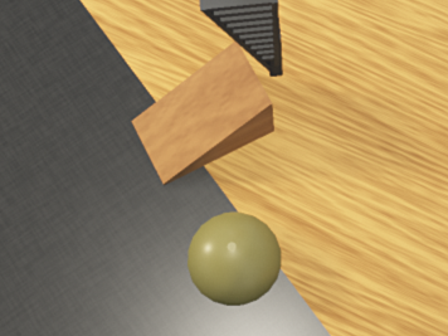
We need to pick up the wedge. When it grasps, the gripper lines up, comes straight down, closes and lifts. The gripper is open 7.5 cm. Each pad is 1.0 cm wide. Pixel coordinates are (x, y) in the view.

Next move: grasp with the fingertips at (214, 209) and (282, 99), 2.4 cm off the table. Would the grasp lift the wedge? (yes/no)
no
